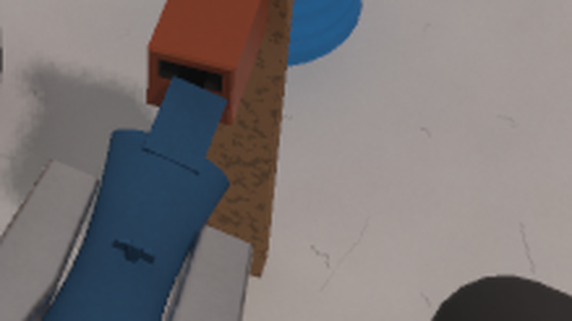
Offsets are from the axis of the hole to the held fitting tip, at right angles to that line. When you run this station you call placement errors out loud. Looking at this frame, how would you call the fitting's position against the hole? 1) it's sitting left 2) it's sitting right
2
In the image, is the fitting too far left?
No
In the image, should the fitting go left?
Yes
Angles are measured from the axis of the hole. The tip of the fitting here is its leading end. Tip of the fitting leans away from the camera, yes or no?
Yes
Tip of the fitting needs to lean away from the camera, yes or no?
No
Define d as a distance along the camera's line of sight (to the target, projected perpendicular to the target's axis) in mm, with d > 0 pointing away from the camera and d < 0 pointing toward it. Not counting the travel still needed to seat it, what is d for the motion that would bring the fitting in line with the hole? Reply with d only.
-1.4
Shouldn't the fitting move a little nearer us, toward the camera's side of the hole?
Yes
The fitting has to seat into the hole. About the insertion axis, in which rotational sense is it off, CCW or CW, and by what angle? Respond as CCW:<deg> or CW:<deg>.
CW:14
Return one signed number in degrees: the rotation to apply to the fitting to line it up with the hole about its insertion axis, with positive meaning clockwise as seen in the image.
-14
